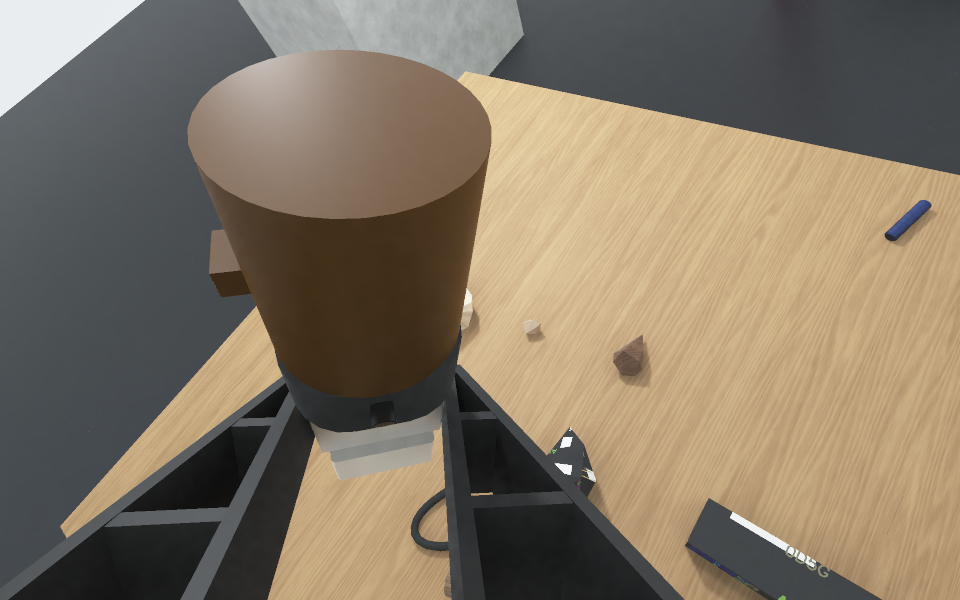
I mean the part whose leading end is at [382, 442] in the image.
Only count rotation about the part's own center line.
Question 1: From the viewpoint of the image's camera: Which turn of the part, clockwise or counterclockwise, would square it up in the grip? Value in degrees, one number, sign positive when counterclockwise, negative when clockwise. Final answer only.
-10.5

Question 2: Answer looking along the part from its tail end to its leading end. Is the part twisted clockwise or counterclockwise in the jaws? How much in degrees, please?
Counterclockwise, 10.5°

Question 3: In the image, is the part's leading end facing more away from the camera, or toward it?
Away

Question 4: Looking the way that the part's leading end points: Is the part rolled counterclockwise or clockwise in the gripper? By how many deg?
Counterclockwise, 10.5°

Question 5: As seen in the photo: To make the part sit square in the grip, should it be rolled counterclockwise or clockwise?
Clockwise
